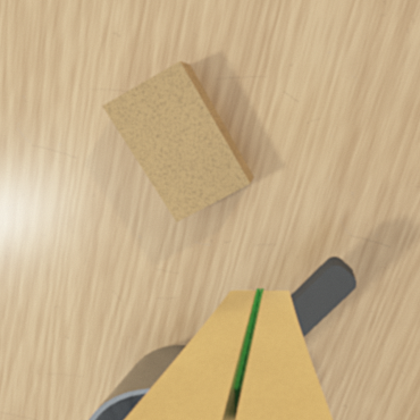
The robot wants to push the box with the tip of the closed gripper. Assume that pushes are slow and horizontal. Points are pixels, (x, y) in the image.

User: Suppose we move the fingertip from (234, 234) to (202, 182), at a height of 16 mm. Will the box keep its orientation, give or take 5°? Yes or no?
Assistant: Yes
